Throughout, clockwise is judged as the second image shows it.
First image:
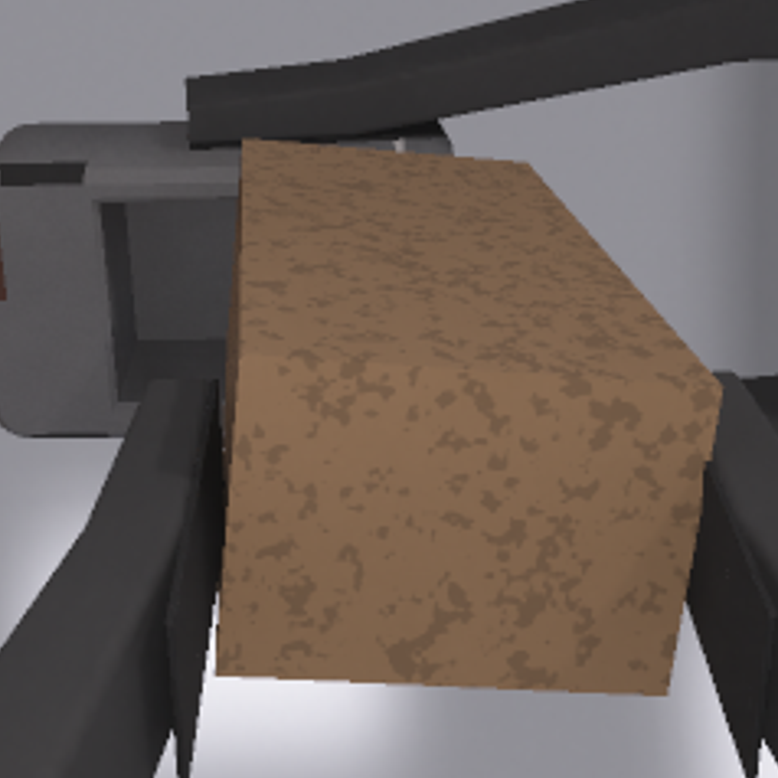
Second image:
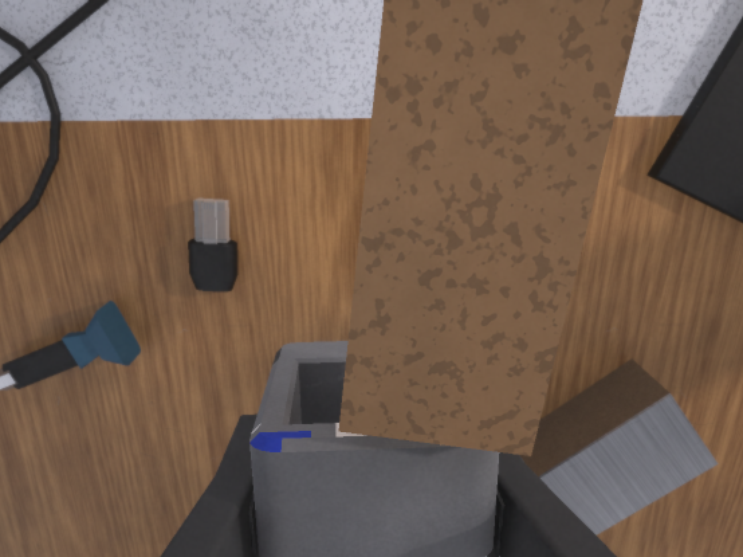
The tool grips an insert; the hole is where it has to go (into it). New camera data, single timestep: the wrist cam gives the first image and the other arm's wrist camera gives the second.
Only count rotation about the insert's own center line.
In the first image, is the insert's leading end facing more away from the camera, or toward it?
away

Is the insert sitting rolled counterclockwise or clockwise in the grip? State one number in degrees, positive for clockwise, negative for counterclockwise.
6.5
